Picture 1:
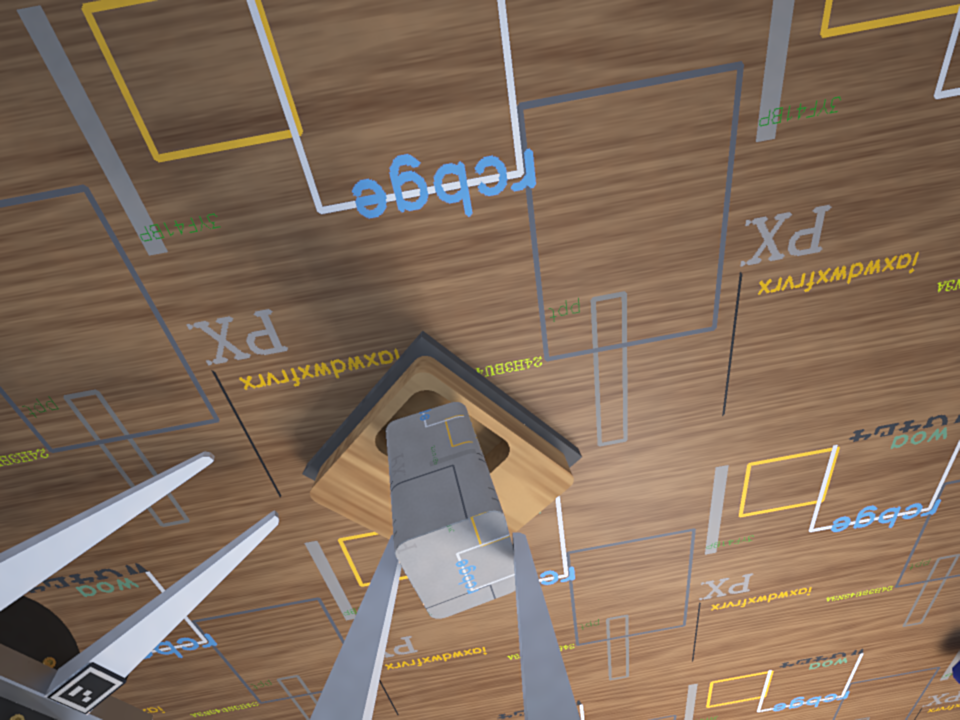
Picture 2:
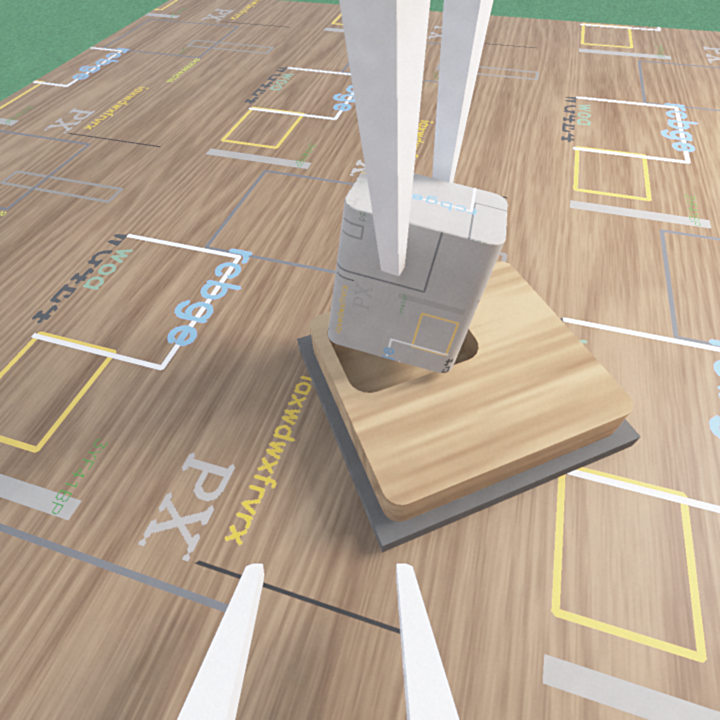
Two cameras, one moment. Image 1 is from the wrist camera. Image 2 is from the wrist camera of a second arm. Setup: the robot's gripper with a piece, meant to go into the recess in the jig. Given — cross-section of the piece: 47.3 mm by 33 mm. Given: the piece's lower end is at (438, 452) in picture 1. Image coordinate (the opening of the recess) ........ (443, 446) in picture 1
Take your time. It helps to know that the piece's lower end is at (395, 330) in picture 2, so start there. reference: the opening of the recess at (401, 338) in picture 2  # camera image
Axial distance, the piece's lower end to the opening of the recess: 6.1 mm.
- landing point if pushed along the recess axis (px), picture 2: (395, 340)
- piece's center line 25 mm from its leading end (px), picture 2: (409, 276)
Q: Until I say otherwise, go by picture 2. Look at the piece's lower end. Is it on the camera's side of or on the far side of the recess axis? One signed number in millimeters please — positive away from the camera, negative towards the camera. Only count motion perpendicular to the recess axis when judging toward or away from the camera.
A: -1.3
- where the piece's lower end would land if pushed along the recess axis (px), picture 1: (438, 443)
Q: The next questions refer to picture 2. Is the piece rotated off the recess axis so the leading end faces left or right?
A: left
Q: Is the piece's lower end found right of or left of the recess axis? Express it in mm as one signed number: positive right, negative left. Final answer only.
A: -2.6
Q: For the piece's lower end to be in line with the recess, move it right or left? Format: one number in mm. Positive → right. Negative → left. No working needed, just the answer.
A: 2.6
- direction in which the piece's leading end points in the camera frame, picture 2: [-0.14, 0.69, 0.71]
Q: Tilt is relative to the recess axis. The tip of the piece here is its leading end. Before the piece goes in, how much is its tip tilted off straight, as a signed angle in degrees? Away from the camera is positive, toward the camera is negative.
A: -7.6°
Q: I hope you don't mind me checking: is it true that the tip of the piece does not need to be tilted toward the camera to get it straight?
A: Yes
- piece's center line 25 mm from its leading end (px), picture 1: (448, 498)
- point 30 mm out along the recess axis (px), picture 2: (405, 282)
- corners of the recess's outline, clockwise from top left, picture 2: (321, 323), (439, 287), (486, 353), (356, 398)
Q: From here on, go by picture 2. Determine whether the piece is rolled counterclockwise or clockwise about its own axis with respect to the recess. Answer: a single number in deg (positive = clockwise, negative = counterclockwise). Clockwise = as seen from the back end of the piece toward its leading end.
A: 36.3
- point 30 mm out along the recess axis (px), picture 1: (442, 496)
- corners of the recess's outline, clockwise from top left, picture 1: (423, 382), (517, 448), (461, 500), (367, 444)
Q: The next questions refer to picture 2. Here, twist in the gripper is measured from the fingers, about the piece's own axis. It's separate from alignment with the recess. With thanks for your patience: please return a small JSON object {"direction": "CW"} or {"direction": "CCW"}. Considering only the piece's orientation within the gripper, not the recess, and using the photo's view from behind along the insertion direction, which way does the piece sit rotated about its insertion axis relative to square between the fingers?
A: {"direction": "CCW"}
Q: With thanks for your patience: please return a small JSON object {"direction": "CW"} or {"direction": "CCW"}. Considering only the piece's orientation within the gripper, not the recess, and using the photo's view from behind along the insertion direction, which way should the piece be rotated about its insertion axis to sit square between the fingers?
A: {"direction": "CW"}
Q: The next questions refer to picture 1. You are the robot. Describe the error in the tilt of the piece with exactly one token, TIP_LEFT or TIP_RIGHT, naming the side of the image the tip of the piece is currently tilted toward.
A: TIP_LEFT
